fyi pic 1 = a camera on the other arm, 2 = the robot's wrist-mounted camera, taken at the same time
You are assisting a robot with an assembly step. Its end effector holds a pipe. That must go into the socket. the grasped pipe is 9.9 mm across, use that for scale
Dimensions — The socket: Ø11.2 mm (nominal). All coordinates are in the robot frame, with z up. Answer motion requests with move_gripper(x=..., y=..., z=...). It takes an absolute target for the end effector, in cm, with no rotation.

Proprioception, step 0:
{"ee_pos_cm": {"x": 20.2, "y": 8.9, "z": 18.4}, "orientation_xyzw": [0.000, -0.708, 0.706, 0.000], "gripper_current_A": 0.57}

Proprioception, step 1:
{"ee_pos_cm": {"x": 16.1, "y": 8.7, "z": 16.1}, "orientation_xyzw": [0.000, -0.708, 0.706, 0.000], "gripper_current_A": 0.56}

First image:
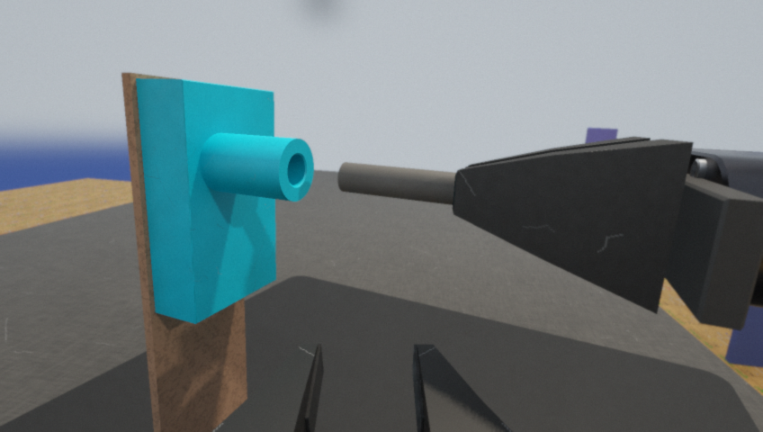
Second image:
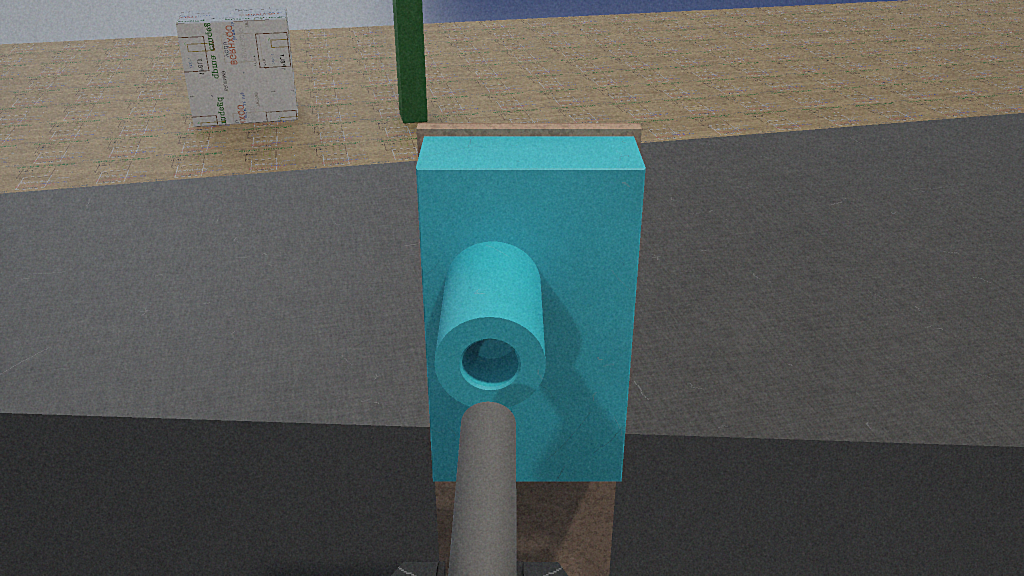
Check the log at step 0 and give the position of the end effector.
{"x": 20.2, "y": 8.9, "z": 18.4}
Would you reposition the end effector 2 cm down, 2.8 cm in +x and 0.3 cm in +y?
move_gripper(x=18.9, y=9.0, z=14.1)
